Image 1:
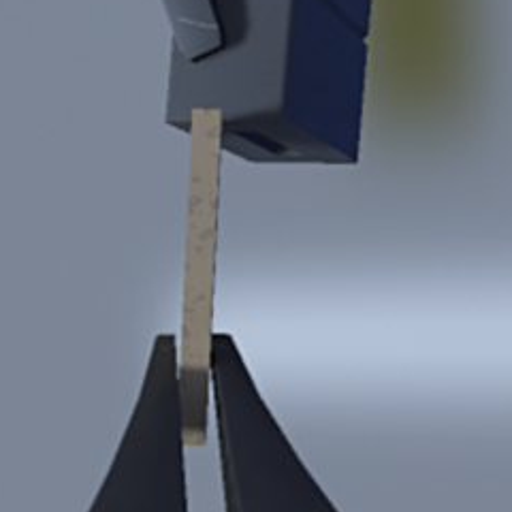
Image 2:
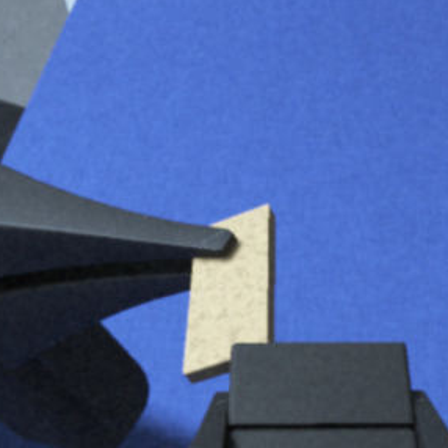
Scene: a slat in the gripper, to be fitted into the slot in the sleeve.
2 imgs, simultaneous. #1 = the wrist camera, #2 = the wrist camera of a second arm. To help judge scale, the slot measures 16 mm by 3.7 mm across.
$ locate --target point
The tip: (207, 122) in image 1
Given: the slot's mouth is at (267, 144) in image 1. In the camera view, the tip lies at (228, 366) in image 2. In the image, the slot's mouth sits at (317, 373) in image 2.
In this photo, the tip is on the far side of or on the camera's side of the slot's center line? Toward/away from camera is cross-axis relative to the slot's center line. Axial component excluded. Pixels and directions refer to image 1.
camera's side
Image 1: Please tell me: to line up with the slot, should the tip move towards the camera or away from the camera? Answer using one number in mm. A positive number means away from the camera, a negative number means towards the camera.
12.9
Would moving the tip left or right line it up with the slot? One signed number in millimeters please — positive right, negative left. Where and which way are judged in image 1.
7.5
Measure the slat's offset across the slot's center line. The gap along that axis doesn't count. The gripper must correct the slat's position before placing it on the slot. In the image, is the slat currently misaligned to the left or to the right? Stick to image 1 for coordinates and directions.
To the left
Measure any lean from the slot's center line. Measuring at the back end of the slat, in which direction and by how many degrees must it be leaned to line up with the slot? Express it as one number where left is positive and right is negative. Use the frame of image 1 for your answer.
+2°
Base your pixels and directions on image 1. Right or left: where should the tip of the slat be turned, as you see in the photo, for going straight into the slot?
right
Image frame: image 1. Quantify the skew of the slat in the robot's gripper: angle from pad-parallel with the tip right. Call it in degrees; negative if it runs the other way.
4
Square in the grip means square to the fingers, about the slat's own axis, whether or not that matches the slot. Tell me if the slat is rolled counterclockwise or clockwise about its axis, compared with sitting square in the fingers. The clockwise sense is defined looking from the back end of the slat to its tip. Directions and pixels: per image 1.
counterclockwise
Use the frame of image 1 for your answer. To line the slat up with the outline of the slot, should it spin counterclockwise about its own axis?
yes
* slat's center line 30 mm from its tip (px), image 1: (195, 378)
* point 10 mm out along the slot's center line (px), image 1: (260, 221)
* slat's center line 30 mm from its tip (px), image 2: (234, 247)
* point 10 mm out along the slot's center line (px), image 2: (316, 328)
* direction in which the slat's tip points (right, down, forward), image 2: [0.02, 0.77, -0.63]
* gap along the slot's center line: 0.3 mm
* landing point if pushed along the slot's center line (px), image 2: (228, 368)
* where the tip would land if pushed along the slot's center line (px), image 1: (208, 119)
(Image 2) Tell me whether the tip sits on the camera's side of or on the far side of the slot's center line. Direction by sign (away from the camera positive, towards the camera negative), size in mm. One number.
-1.2
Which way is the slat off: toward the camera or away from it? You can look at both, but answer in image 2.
Toward the camera, 1.2 mm.
